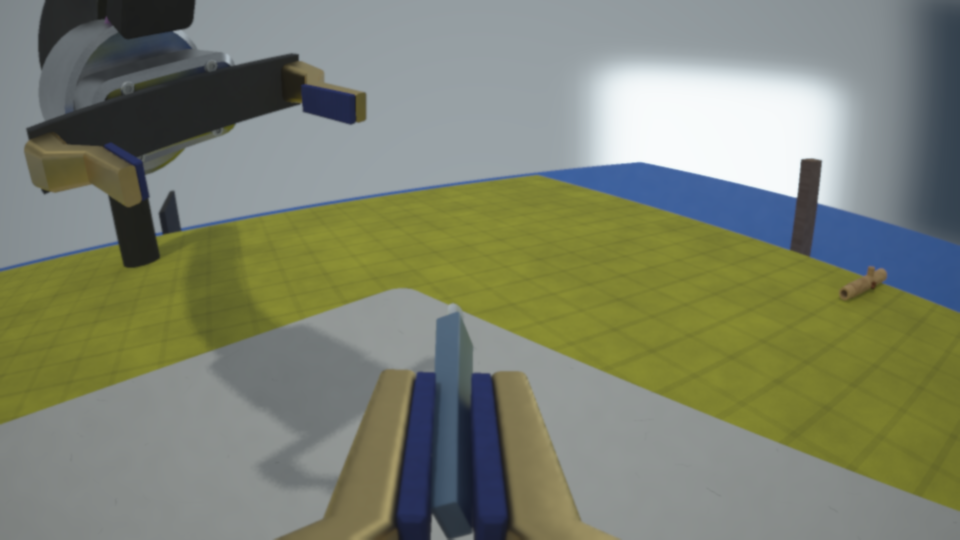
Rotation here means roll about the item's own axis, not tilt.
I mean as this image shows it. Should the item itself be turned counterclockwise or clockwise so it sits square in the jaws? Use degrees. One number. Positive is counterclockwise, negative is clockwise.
-22
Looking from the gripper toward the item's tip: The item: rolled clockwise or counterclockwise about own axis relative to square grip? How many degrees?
Counterclockwise, 22°
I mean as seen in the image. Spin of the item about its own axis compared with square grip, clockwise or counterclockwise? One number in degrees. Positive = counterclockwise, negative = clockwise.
22
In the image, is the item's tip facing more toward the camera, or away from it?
Away
